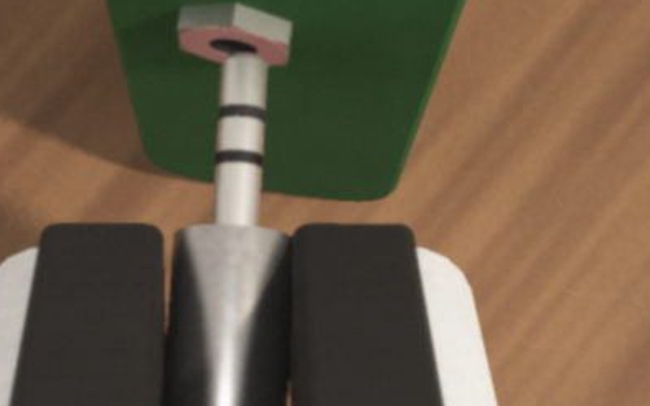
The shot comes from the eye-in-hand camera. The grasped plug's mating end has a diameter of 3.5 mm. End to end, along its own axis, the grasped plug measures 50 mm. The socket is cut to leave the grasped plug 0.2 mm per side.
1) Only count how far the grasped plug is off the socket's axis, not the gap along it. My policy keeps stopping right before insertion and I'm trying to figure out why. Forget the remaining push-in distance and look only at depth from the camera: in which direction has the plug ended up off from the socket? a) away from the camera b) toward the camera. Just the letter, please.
b
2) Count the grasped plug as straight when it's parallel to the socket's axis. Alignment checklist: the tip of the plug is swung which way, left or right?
left
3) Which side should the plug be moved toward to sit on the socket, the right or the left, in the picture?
left
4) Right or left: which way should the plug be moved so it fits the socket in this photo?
left
